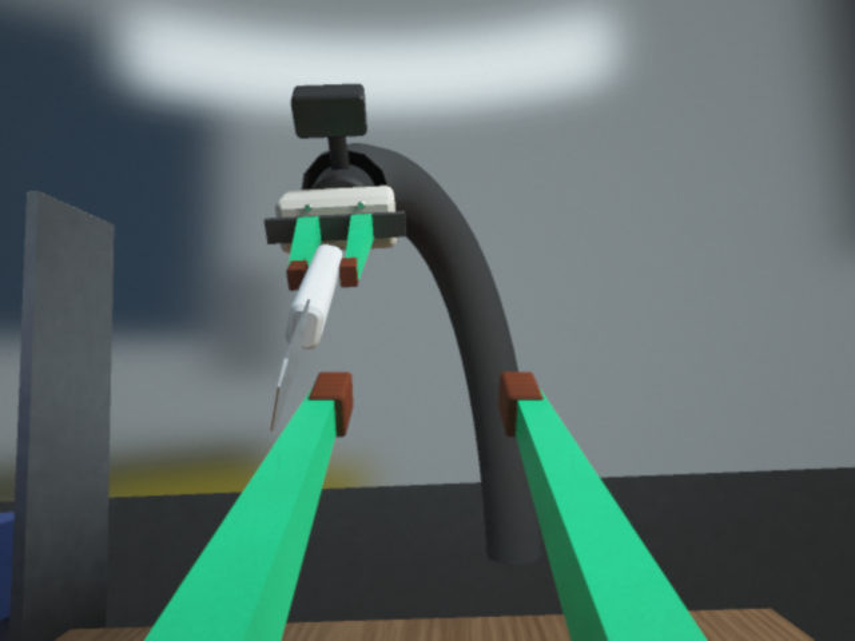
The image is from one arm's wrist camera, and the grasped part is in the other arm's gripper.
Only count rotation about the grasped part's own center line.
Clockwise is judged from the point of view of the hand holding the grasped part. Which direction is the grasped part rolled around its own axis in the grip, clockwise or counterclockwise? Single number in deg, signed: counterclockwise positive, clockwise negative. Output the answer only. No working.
+16
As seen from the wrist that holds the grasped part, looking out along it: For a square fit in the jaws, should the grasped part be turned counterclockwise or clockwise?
clockwise
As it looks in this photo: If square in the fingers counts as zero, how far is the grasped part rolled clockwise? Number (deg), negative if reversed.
+16
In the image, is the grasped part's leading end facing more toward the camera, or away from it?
toward
